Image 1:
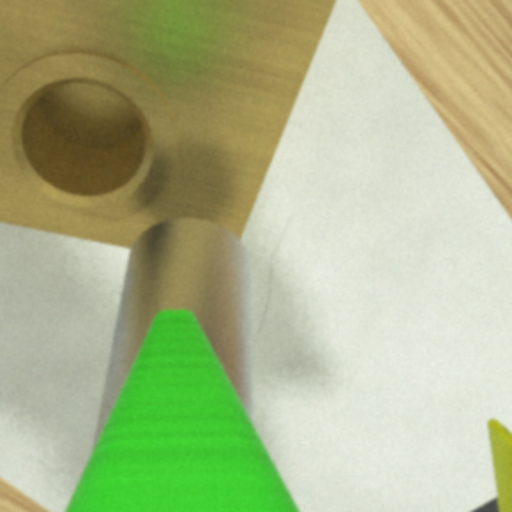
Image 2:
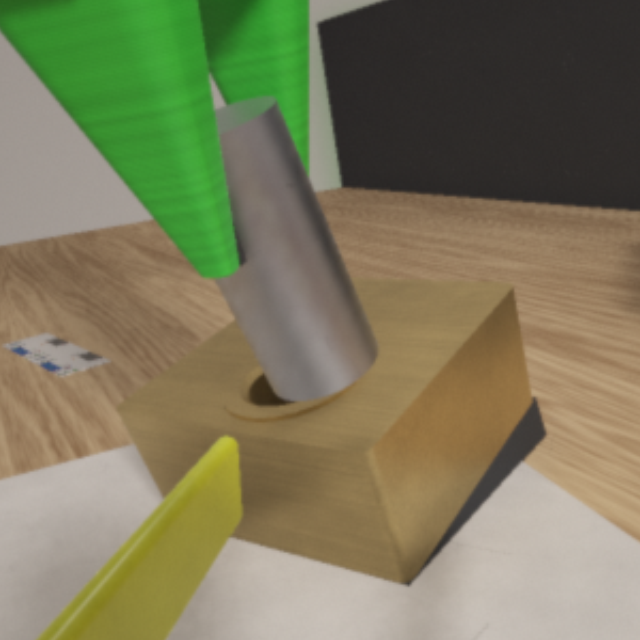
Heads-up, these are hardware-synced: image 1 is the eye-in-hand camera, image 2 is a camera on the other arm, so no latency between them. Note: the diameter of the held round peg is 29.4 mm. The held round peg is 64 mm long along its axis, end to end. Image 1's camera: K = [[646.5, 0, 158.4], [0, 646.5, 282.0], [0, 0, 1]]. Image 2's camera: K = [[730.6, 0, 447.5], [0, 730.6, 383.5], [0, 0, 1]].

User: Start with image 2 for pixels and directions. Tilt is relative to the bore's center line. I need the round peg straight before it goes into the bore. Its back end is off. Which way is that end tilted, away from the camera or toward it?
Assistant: Toward the camera.
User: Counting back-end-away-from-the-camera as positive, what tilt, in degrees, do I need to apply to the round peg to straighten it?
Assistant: 2 degrees
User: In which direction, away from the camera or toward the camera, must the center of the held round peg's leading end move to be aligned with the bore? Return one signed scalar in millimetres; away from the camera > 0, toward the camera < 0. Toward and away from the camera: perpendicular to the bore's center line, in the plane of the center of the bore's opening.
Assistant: 32.9
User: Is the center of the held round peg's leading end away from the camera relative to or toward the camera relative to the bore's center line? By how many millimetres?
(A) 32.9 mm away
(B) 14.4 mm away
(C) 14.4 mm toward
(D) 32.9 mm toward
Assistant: D
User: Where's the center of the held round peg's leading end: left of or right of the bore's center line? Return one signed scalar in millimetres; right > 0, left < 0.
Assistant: 9.3
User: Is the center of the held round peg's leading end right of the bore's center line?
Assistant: Yes
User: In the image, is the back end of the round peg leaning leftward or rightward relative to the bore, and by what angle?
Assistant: Leftward, 6°
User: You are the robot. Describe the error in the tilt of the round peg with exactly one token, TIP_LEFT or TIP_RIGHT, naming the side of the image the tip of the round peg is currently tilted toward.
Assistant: TIP_RIGHT
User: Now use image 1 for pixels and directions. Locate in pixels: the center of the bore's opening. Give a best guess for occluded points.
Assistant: (82, 146)
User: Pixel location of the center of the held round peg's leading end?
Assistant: (188, 266)
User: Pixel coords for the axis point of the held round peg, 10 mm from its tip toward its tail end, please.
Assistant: (186, 295)
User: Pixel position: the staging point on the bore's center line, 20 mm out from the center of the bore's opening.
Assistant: (72, 190)
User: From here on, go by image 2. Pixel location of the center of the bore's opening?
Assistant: (293, 374)
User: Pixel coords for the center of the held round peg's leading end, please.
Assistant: (325, 365)
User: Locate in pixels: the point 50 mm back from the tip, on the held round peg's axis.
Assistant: (239, 184)
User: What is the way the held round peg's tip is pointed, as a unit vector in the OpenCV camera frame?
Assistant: [0.29, 0.78, 0.55]
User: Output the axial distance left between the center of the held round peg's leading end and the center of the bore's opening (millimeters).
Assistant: 16.5 mm
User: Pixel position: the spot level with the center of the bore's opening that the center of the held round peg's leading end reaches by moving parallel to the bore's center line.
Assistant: (343, 416)
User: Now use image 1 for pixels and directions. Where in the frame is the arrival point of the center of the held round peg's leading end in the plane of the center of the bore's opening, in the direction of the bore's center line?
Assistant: (187, 227)
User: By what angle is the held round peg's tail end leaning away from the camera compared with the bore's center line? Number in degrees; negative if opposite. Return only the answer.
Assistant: 5
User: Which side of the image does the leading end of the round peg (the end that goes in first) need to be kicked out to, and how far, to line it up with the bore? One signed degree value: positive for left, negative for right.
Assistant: 4°
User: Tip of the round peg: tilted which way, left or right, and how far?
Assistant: 4° to the right
